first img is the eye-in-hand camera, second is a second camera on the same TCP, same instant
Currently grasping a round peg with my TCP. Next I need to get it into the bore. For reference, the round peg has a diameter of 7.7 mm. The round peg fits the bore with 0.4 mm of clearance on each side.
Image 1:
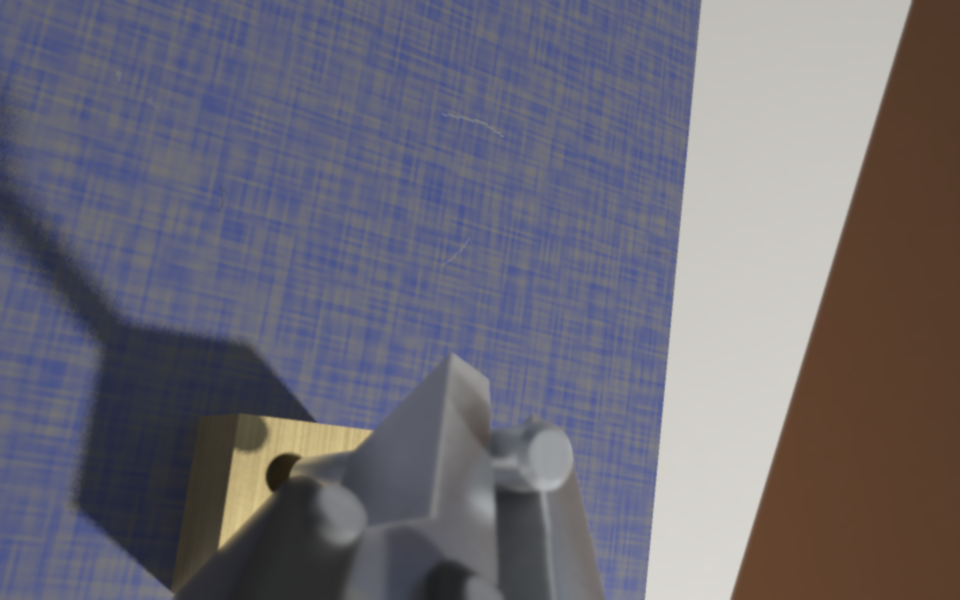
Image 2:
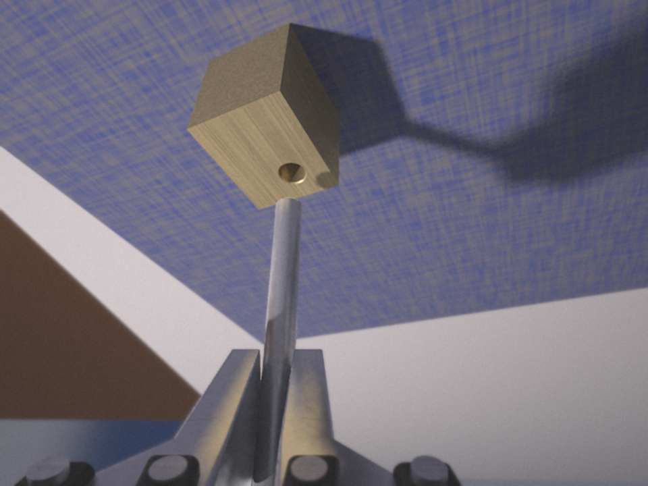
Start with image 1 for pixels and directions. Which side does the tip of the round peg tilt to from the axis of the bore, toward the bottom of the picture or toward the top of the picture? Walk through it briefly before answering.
Tip at [308, 477]
50 mm back along its center line: [437, 465]
If it were straight, that would be at [429, 492]
The difference has a component of 27.4 px toward the top of the picture
At about 7.53 px/mm, that's 27.4 / 7.53 = 3.6 mm
Its rear end leans asin(3.6 / 50) = 4° that way, so its tip points toward the bottom of the picture
Final answer: down

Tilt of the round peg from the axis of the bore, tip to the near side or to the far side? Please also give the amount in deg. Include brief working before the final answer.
Tip at [308, 477]
50 mm back along its center line: [437, 465]
If it were straight, that would be at [429, 492]
The difference has a component of 4.7 px to the far side
At about 6.6 px/mm, that's 4.7 / 6.6 = 0.7 mm
Its rear end leans asin(0.7 / 50) = 1° that way, so its tip points to the near side
Final answer: 1 degree to the near side
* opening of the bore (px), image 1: [287, 475]
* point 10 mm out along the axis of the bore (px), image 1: [304, 477]
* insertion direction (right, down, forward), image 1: [-0.49, 0.13, 0.86]
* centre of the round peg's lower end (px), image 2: [289, 203]
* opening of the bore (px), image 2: [292, 173]
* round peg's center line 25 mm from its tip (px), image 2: [284, 279]
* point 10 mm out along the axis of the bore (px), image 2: [289, 197]
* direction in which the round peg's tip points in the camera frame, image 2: [0.01, -0.85, 0.53]
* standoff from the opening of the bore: 12.1 mm
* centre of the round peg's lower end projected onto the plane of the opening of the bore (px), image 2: [292, 173]
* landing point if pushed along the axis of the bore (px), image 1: [287, 475]
